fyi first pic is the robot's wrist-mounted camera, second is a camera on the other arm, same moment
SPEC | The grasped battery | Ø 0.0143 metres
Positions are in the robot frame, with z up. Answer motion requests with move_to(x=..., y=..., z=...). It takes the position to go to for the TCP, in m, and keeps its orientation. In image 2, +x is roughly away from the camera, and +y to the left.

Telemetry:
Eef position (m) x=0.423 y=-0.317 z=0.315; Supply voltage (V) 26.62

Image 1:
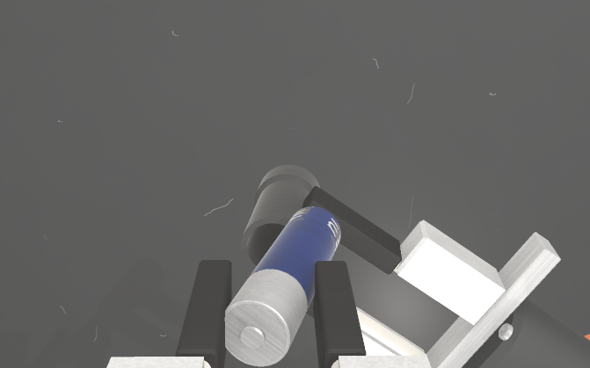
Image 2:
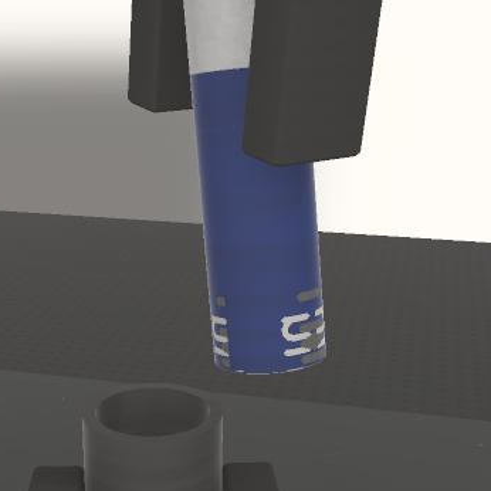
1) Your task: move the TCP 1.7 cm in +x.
move_to(x=0.440, y=-0.317, z=0.315)
